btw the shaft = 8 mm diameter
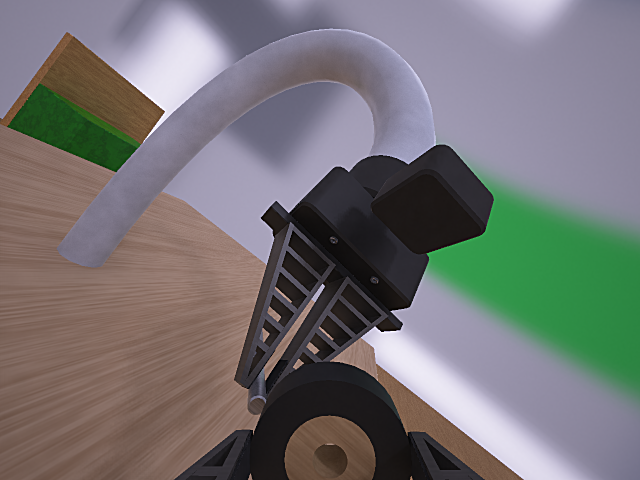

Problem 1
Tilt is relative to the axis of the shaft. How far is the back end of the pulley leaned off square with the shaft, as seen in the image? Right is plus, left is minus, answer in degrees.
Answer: -15°
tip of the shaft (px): (257, 406)
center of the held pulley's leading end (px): (329, 430)
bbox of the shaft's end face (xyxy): [249, 398, 265, 414]
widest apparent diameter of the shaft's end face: 17 px
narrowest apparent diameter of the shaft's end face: 15 px
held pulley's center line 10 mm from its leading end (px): (329, 451)
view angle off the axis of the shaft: 29°
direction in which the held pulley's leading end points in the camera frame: [0.03, -0.01, 1.00]
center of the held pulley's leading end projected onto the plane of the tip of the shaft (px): (315, 394)
